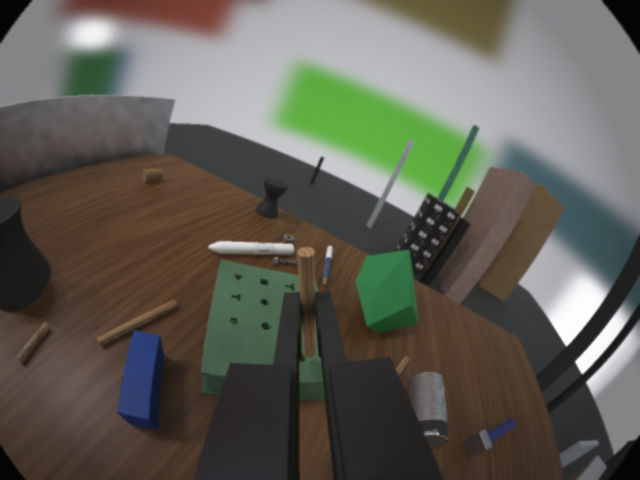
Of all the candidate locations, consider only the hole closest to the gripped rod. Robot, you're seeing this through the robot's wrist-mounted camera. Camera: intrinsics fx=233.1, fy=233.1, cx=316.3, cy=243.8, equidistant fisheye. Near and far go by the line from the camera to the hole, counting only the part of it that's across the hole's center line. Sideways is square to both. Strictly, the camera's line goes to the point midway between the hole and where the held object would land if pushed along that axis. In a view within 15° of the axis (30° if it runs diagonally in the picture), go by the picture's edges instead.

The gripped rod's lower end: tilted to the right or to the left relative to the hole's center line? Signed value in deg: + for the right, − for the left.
18
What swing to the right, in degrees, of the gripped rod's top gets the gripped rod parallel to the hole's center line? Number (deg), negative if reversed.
18
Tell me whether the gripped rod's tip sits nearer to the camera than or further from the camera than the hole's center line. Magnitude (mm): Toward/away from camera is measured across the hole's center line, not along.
Nearer, 2 mm
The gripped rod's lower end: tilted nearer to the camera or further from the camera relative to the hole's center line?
Further
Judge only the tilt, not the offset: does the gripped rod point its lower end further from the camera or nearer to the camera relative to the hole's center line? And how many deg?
Further, 13°
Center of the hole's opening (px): [300, 357]
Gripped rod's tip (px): [309, 352]
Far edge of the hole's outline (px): [303, 353]
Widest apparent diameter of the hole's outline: 12 px
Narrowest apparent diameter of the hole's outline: 9 px
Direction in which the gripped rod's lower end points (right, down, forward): [0.00, 0.84, 0.54]
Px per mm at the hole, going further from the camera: 1.2
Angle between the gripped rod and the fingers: 73°
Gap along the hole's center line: 11 mm
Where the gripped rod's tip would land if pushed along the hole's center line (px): [303, 361]
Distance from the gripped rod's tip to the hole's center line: 4 mm
